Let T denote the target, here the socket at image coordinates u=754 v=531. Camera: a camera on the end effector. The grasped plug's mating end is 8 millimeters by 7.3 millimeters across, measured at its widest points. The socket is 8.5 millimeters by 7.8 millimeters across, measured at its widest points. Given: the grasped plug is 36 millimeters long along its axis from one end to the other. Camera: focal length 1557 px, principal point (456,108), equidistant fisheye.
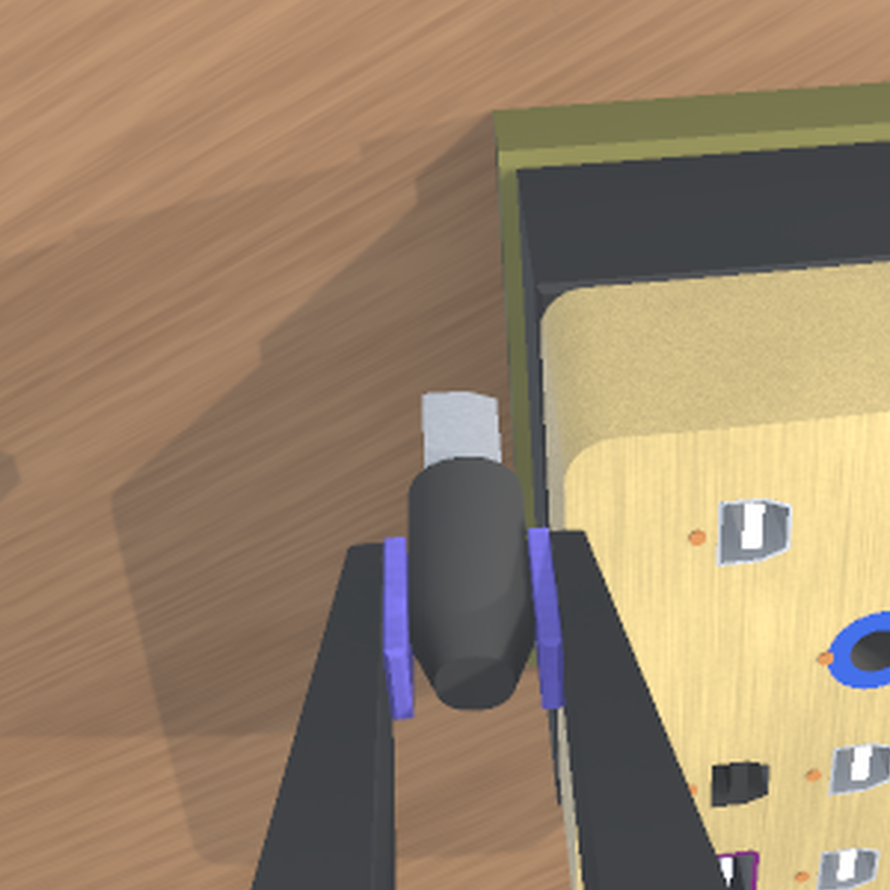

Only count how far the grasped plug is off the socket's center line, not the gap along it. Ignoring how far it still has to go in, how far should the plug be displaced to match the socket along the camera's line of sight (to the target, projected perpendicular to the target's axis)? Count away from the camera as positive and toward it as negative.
+28.5 mm
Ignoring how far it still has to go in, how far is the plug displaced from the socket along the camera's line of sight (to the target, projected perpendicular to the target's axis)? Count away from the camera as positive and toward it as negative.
-28.5 mm
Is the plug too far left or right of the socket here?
left
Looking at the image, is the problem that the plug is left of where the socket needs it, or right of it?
It's left of it.
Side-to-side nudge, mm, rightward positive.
28.6 mm
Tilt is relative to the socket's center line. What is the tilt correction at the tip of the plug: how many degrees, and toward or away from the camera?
5° away from the camera
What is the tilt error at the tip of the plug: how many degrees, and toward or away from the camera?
5° toward the camera
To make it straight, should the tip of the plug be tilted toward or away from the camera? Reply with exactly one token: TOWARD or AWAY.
AWAY
